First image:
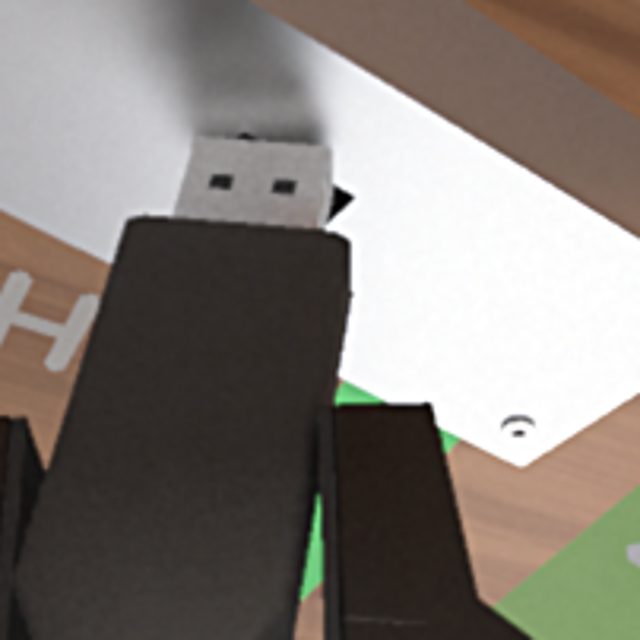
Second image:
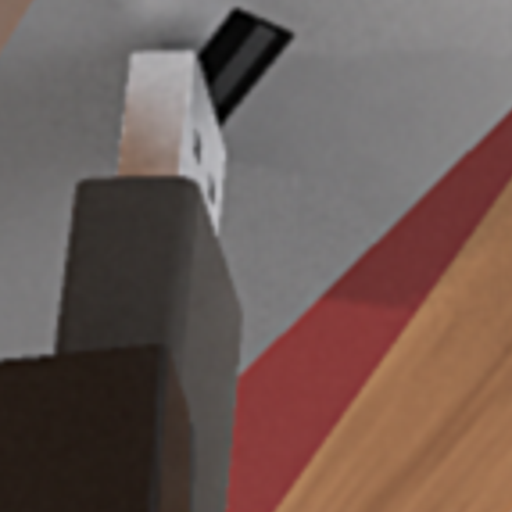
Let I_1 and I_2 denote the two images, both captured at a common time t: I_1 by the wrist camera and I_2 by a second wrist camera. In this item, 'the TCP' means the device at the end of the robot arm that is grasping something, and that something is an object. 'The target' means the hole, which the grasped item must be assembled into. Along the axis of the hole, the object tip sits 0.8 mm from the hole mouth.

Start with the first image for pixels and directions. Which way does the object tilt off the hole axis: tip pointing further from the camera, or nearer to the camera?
further
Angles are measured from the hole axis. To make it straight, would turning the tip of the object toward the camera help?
Yes
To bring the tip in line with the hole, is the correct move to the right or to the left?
right
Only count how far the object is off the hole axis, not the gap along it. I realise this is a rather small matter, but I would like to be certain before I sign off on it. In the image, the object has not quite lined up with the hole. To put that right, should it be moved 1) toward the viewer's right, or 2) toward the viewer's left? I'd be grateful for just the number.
1
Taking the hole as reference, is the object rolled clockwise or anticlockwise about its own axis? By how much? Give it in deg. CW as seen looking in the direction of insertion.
38.3° anticlockwise
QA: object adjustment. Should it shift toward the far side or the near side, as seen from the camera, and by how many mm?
Far side, 3.1 mm
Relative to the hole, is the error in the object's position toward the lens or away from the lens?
Toward the lens
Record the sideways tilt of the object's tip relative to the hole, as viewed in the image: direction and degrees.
Right, 6.0°
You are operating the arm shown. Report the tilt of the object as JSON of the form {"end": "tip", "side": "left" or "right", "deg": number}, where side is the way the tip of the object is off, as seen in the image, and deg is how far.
{"end": "tip", "side": "right", "deg": 6.0}
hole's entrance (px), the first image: [286, 180]
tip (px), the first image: [265, 160]
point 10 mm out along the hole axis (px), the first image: [280, 266]
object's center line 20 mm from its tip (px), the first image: [224, 328]
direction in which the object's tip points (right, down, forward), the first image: [0.12, -0.78, 0.61]
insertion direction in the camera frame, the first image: [0.02, -0.83, 0.56]
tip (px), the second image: [180, 103]
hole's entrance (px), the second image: [222, 75]
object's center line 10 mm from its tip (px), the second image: [167, 223]
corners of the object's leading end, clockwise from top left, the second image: [130, 50], [195, 48], [226, 152], [167, 153]
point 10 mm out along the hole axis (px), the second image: [218, 186]
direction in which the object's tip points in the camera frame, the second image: [0.05, -0.93, 0.37]
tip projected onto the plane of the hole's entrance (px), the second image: [181, 94]
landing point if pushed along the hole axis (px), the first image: [265, 153]
